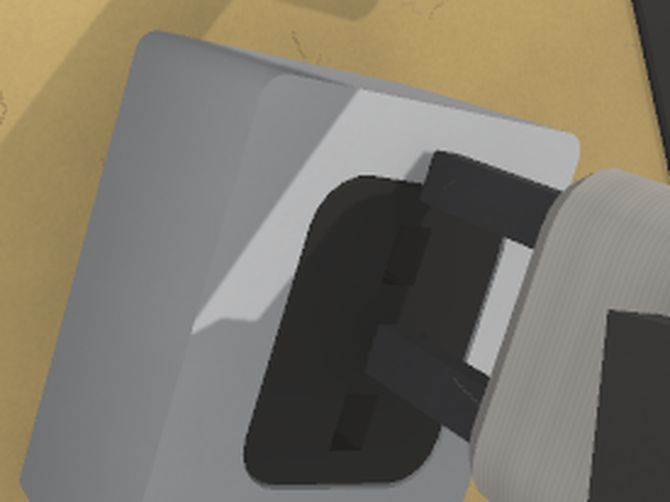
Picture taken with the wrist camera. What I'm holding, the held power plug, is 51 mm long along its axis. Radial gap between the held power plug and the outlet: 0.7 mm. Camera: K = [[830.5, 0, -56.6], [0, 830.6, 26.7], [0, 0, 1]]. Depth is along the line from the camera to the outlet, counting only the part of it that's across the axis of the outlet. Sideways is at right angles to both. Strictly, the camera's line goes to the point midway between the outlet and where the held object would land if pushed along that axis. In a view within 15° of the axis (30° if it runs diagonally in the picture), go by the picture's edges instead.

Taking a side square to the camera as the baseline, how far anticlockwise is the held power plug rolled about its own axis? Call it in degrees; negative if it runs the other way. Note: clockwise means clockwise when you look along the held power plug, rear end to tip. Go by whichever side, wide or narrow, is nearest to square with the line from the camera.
15

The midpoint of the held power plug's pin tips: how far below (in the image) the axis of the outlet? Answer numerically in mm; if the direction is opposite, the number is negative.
-9.8

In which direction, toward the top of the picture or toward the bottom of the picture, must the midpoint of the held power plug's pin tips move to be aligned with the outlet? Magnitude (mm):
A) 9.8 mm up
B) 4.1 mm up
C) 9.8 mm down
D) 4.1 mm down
C

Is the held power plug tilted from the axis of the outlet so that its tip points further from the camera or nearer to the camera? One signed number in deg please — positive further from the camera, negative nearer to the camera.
-5

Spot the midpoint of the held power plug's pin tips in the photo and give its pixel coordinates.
(407, 261)

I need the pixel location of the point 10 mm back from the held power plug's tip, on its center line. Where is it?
(488, 303)

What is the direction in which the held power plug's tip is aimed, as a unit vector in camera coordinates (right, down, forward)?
[-0.39, -0.20, 0.90]

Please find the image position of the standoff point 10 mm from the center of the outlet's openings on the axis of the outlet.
(452, 388)

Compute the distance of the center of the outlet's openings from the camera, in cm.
12.1 cm

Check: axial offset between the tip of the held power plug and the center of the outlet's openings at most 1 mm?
yes

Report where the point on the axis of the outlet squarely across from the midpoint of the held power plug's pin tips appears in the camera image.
(382, 341)

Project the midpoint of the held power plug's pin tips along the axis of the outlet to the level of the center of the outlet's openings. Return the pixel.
(404, 260)
